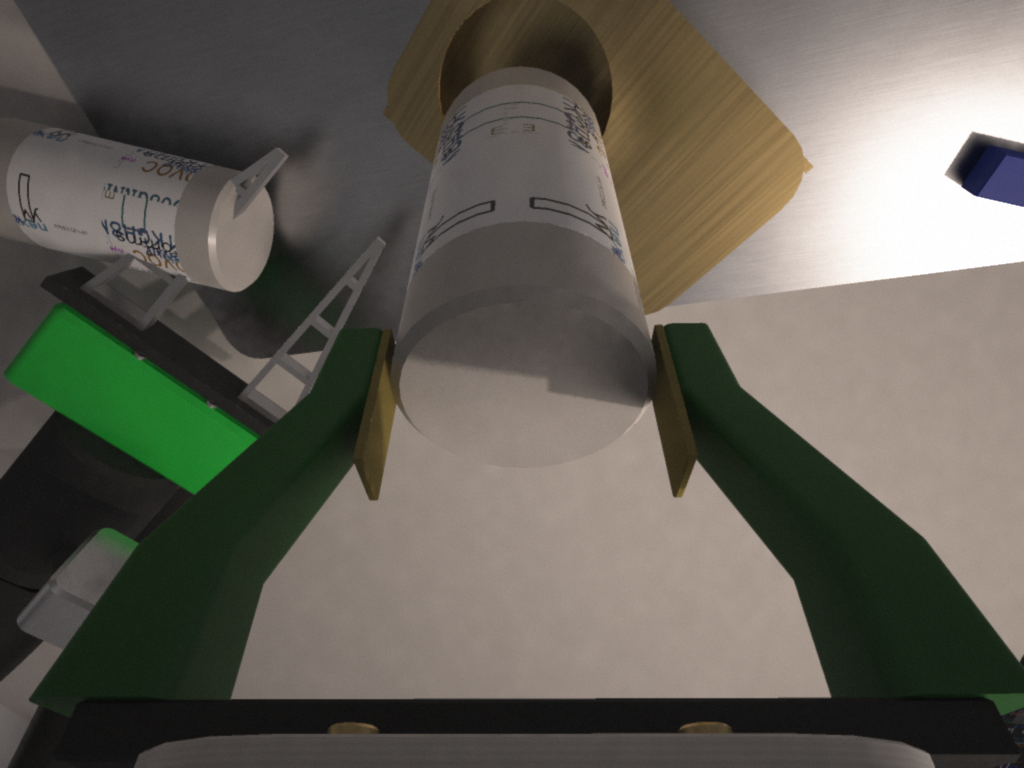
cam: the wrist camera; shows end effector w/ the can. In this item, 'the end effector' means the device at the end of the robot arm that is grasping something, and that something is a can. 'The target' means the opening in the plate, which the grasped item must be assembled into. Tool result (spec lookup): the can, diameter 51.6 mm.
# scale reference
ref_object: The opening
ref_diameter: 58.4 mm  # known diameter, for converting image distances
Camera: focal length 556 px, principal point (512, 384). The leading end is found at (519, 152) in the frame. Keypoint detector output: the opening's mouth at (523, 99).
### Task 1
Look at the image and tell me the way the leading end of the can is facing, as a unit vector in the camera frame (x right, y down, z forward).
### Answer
[0.00, -0.74, 0.68]

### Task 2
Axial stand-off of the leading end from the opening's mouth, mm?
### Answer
Hard to tell when looking along the axis: probably 8 to 30 mm. A side view would settle it.

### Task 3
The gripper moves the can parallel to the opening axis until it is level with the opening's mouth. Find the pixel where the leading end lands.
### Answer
(526, 137)

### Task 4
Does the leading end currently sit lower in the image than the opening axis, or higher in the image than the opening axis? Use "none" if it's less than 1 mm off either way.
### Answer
lower

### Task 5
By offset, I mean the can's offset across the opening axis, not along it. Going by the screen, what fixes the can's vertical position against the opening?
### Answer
Bring it higher

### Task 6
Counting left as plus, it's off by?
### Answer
-1 mm

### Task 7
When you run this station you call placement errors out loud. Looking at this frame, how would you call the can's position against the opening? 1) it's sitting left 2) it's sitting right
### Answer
2

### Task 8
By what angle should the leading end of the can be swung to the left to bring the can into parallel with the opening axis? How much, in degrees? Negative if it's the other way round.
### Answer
-8

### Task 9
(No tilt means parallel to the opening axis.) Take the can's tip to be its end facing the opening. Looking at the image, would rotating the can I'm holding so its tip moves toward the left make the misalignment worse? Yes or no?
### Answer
Yes

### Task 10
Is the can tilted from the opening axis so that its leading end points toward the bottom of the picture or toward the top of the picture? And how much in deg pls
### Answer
9 degrees up

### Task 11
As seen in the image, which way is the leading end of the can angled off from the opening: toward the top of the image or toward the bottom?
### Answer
top
